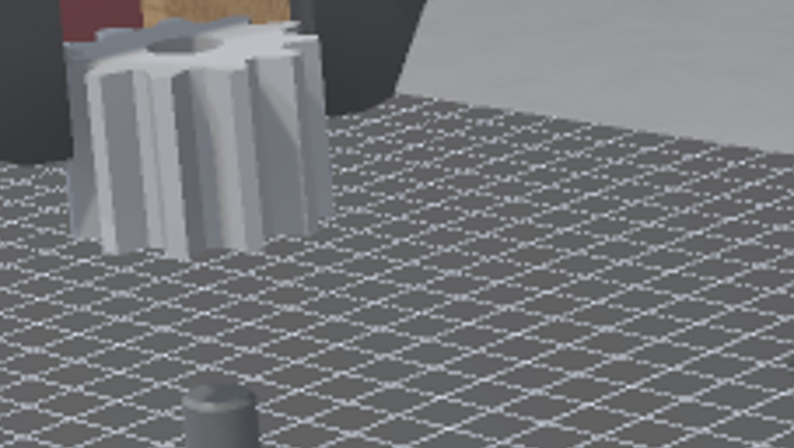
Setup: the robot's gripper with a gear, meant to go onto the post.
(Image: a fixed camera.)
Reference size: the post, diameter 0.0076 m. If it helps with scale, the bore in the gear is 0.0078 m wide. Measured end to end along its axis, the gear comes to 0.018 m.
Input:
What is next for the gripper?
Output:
It's lined up and straight, so slide it straight on.
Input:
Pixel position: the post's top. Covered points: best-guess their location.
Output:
[218, 392]
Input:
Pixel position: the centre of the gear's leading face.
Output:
[201, 220]
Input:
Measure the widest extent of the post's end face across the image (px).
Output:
63 px
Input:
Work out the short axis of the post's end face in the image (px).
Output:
20 px
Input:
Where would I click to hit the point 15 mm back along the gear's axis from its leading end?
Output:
[187, 75]
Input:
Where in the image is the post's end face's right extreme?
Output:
[249, 390]
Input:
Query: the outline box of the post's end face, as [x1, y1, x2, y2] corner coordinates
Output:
[187, 382, 249, 403]
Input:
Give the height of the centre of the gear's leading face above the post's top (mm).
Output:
18.0 mm
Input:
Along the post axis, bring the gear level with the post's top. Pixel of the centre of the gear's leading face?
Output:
[218, 392]
